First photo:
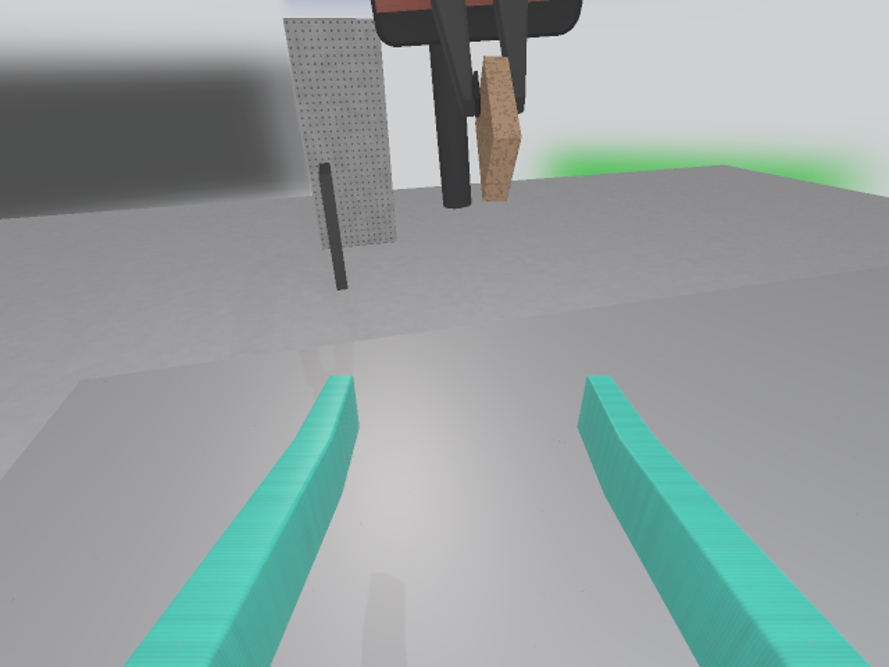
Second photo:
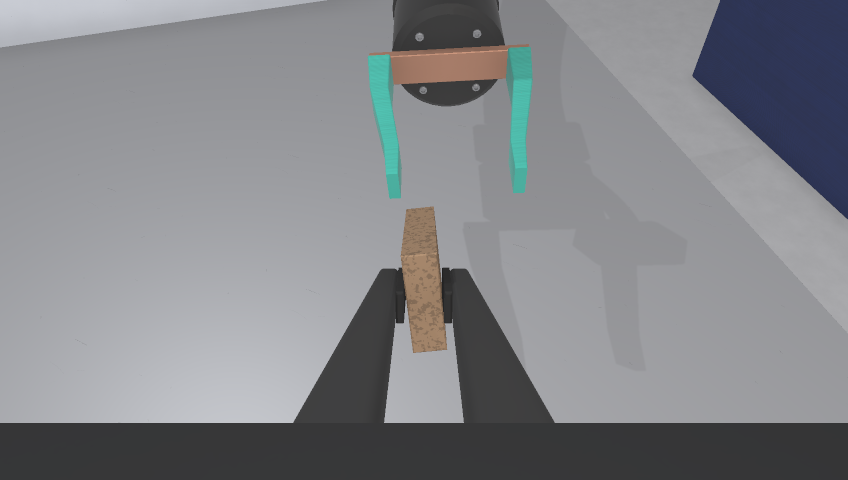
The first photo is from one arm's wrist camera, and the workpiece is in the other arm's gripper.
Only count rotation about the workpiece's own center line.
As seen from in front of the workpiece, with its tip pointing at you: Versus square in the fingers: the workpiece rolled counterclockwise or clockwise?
clockwise

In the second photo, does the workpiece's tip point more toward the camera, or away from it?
away
